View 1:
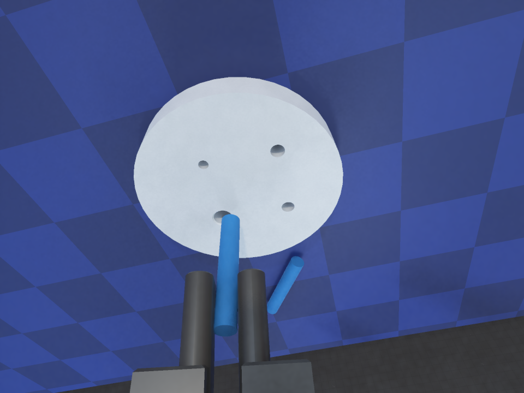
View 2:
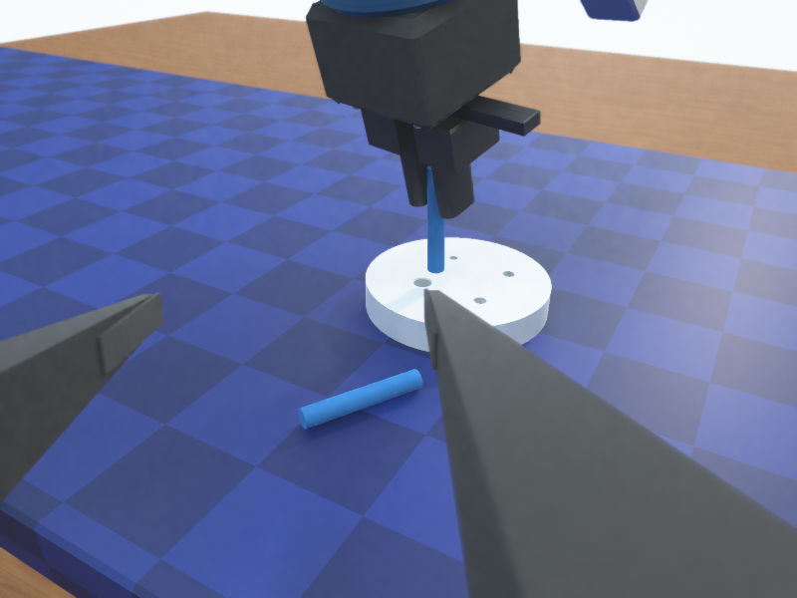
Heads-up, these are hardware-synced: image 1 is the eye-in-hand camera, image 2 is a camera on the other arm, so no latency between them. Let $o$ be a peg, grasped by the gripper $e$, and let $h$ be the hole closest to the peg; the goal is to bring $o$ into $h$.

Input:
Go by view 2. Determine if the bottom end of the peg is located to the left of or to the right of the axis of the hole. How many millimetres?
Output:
Right, 6.3 mm
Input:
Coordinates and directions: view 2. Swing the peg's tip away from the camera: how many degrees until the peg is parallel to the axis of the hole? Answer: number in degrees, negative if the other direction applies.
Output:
-1
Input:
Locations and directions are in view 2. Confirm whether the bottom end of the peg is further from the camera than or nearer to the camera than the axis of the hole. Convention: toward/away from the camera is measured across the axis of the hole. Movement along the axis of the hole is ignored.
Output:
Further
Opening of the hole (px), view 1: (222, 218)
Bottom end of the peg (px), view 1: (230, 220)
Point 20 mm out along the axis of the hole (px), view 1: (220, 250)
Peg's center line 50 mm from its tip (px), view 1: (225, 327)
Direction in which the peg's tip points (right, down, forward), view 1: [-0.03, -0.67, 0.74]
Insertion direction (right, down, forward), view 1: [-0.05, -0.64, 0.77]
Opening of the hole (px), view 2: (422, 282)
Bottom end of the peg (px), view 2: (436, 269)
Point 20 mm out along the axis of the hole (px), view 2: (423, 244)
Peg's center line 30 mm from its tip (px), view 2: (436, 211)
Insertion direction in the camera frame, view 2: [-0.01, 0.86, 0.51]
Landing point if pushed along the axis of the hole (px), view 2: (435, 281)
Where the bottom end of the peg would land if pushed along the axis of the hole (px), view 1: (231, 210)
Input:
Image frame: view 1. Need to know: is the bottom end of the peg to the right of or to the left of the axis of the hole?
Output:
Right
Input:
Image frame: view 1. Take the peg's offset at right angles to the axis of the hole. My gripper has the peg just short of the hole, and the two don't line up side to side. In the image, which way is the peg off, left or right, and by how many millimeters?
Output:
Right, 3.7 mm
